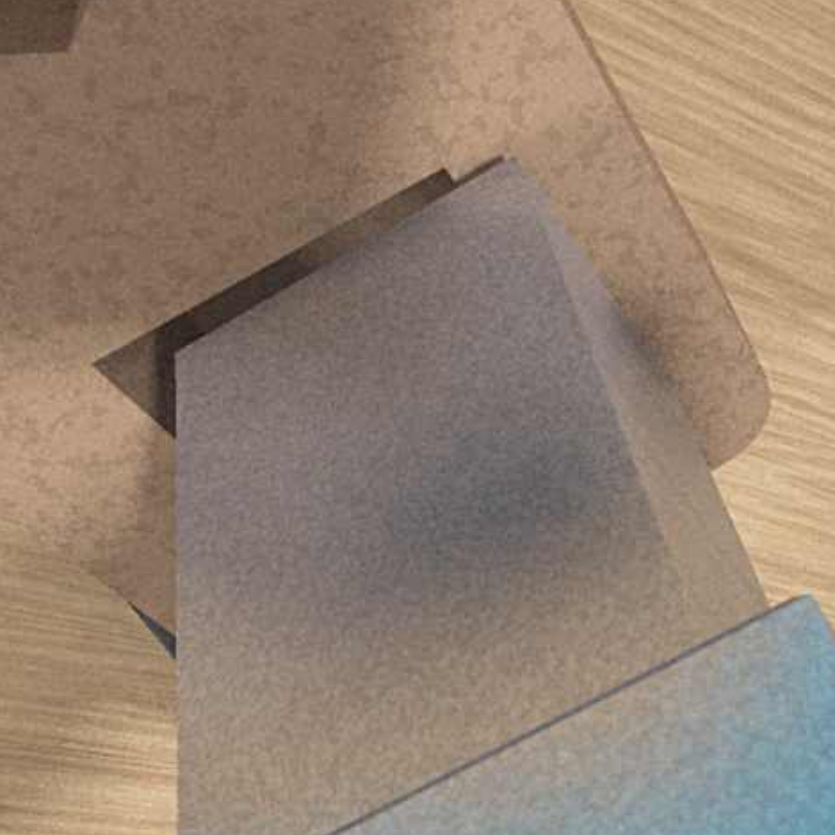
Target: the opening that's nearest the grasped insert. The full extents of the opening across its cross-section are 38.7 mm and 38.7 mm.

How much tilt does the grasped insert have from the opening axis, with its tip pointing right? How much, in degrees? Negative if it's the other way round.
-2

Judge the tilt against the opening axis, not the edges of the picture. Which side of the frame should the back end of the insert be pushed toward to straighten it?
Left

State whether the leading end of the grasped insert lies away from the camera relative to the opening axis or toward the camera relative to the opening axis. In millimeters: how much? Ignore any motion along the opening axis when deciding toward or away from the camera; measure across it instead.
Toward, 4 mm

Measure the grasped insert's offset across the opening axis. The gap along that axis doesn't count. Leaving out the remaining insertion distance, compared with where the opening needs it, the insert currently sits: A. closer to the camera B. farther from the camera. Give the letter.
A

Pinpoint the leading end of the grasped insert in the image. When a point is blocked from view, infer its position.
(445, 375)

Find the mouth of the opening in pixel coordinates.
(377, 394)

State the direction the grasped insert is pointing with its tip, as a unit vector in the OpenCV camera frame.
[-0.25, -0.65, 0.72]

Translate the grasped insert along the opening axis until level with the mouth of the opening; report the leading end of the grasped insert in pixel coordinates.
(441, 352)
